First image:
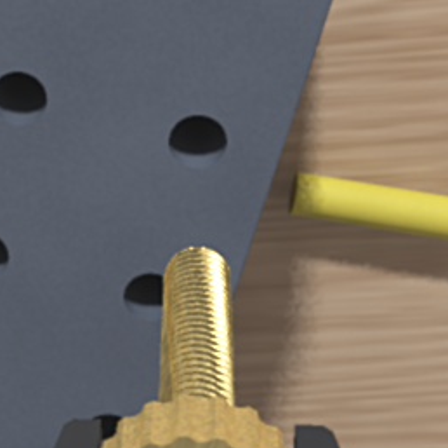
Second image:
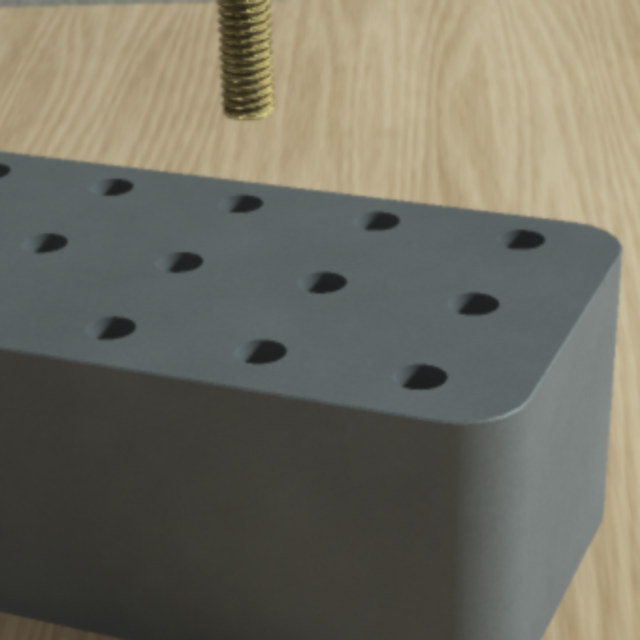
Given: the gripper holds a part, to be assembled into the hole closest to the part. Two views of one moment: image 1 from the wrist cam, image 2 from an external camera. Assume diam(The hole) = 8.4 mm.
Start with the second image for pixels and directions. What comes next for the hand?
It's lined up and straight, so guide it straight in.
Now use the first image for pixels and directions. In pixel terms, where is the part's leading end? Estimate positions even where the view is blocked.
(197, 274)
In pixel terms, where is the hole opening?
(197, 141)
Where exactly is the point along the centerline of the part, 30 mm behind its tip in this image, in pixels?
(196, 415)
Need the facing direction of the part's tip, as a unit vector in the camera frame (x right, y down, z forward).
[0.14, -0.45, 0.88]
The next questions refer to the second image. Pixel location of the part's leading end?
(248, 111)
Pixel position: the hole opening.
(260, 351)
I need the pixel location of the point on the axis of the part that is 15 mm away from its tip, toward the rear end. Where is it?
(244, 9)
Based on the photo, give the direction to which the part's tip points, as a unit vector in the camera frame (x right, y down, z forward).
[0.05, 0.83, 0.56]
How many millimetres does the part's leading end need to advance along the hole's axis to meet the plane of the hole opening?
39.3 mm
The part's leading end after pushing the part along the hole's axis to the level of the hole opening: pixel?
(259, 351)
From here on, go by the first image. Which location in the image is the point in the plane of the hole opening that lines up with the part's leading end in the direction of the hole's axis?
(197, 142)
